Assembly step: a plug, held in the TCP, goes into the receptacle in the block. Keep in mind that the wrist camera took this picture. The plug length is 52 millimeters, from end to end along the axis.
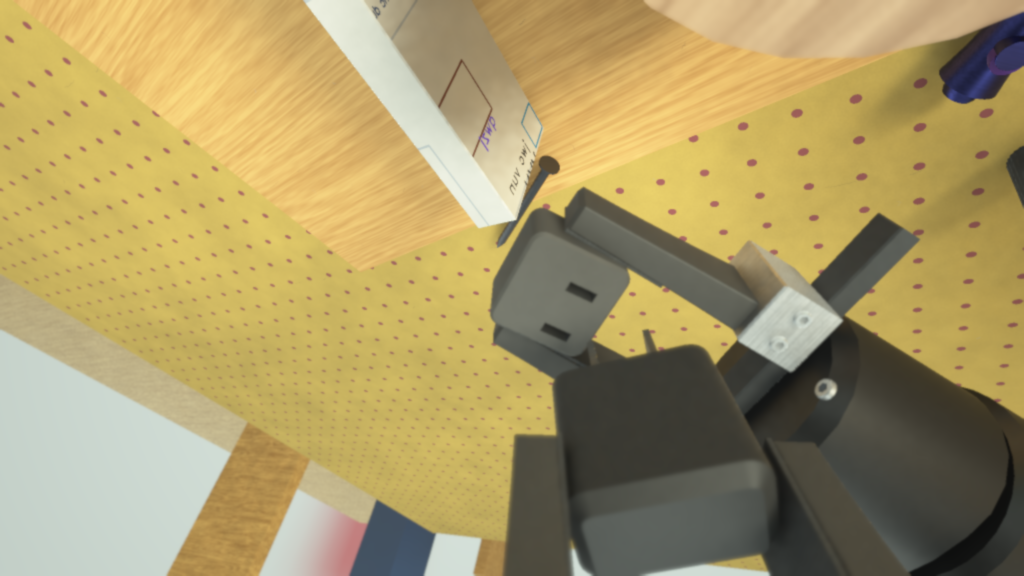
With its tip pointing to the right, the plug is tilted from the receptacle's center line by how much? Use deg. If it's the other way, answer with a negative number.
-0.6
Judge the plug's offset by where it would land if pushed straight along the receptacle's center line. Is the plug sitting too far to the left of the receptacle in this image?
No
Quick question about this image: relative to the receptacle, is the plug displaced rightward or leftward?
It's displaced rightward.
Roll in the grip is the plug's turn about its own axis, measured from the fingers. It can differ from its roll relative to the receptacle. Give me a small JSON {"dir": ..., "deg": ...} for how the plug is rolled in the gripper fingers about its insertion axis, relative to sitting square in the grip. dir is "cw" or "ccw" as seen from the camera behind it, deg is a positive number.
{"dir": "ccw", "deg": 16.7}
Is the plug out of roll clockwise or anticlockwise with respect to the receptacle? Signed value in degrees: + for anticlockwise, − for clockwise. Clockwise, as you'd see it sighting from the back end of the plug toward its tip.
-47.7
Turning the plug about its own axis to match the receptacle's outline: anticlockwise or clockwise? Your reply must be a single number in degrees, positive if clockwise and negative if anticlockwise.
-47.7
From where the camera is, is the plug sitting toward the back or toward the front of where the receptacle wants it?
back
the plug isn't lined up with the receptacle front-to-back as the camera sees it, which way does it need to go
forward, toward the camera
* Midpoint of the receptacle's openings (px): (568, 312)
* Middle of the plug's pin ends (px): (619, 346)
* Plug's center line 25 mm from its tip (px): (640, 417)
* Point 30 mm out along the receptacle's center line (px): (579, 388)
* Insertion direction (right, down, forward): [0.01, -0.46, 0.89]
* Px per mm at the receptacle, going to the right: 4.1
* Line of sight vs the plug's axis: 34.0 degrees
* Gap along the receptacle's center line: 11.1 mm
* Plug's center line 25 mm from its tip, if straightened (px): (639, 419)
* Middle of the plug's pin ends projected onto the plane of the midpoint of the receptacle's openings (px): (612, 321)
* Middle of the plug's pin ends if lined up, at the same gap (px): (571, 337)
